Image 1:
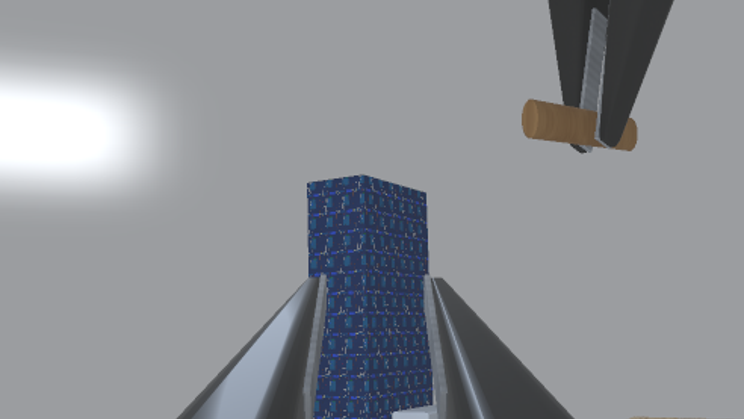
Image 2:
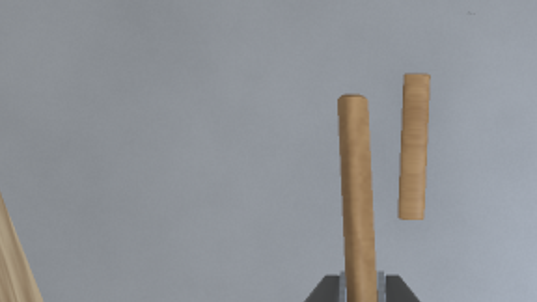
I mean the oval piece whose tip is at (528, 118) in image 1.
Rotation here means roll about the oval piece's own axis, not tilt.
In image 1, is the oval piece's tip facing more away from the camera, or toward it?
toward
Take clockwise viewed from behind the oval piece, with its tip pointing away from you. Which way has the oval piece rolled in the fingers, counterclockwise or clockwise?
counterclockwise
